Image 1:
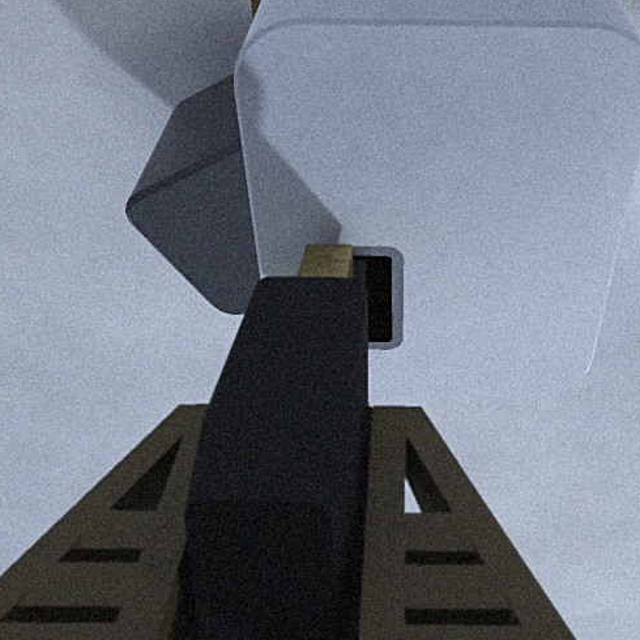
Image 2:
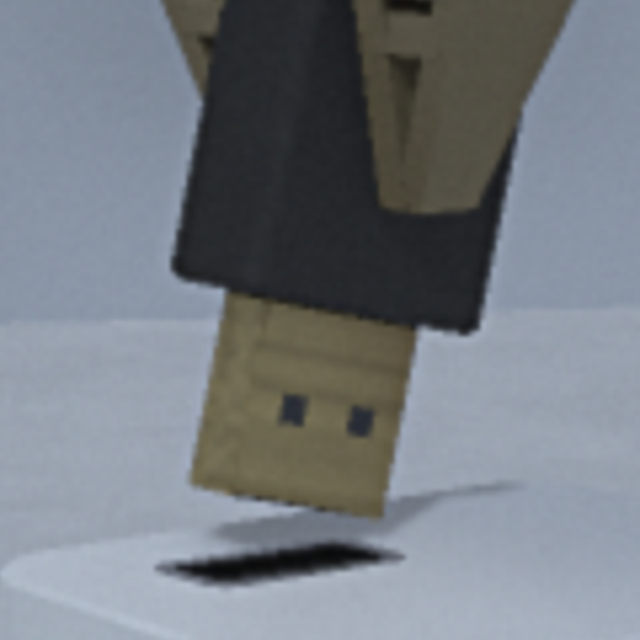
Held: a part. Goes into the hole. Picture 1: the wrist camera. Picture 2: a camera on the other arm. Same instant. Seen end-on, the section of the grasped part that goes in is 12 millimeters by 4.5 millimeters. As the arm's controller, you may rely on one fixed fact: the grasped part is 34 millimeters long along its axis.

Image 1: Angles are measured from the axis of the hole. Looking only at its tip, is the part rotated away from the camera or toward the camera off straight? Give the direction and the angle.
Away from the camera, 14°
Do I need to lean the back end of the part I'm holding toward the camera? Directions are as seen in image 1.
No.
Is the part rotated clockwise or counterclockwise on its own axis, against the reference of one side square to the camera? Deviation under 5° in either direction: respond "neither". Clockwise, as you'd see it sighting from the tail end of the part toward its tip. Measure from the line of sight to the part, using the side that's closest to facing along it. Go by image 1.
counterclockwise
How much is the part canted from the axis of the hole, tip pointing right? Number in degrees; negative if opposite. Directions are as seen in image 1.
2
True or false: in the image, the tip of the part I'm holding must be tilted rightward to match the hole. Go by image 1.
False
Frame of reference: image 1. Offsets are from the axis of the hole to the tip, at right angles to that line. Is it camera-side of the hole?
Yes.
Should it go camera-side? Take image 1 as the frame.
No.
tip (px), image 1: [330, 297]
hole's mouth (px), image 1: [368, 300]
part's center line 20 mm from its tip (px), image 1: [301, 437]
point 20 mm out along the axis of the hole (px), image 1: [357, 475]
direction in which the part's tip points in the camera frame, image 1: [0.01, -0.36, 0.93]
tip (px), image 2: [285, 503]
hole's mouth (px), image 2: [280, 562]
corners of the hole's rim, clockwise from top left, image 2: [169, 568], [336, 542], [389, 557], [221, 584]
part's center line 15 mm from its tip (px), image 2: [333, 259]
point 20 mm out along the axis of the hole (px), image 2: [283, 228]
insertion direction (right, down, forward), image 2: [0.01, 0.98, 0.17]
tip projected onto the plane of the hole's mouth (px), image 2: [284, 545]
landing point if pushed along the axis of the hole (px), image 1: [333, 278]
